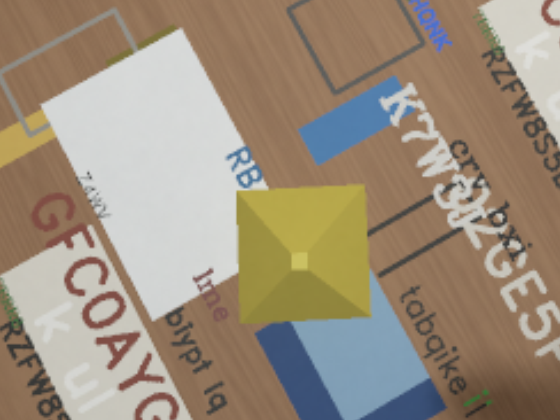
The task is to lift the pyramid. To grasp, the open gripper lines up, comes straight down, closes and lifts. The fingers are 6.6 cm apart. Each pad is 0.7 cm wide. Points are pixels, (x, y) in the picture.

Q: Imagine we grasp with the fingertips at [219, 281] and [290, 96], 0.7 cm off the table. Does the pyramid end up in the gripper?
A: No
